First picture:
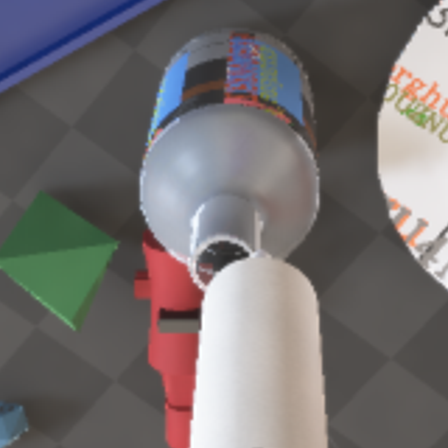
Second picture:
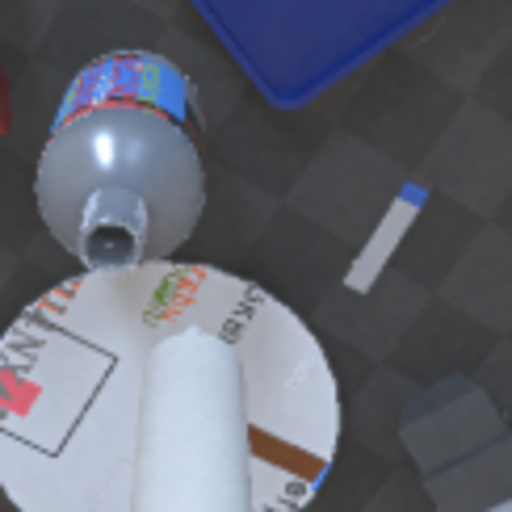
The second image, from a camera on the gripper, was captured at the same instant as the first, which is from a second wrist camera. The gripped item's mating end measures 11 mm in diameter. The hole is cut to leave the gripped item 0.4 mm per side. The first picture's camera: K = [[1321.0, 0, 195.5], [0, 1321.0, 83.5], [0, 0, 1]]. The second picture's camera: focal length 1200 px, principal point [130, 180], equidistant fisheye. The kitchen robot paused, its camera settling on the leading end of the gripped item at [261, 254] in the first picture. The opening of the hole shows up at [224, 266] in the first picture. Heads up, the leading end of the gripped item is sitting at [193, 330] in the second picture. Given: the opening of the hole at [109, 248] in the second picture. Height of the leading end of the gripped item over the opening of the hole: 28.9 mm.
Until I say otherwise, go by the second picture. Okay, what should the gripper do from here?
Move the gripped item 19.1 mm left and 3.9 mm towards the camera. Then slide it straight in.
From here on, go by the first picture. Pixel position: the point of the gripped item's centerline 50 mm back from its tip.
[259, 410]
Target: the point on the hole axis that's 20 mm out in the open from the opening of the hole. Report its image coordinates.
[221, 315]
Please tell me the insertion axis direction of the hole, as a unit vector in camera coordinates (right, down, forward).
[0.05, -0.34, 0.94]
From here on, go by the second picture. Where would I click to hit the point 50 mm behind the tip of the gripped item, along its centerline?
[191, 467]
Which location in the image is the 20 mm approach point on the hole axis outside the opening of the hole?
[103, 286]
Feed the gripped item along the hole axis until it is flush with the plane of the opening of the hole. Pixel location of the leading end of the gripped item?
[193, 271]
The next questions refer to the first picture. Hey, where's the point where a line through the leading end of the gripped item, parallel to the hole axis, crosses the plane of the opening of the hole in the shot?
[261, 188]
